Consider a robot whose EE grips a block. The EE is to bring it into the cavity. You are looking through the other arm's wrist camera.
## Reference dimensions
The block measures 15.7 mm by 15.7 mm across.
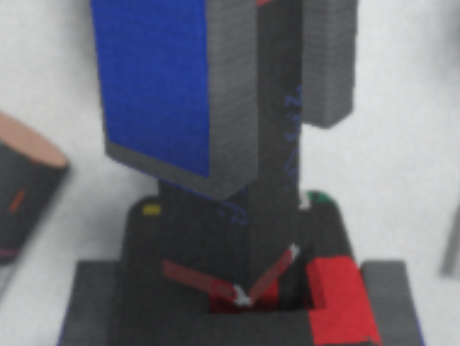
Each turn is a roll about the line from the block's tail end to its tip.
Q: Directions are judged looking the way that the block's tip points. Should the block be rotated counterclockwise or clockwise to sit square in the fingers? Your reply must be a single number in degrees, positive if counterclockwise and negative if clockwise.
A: -6
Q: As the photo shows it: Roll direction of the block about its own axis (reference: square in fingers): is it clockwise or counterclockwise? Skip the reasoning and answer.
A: Counterclockwise
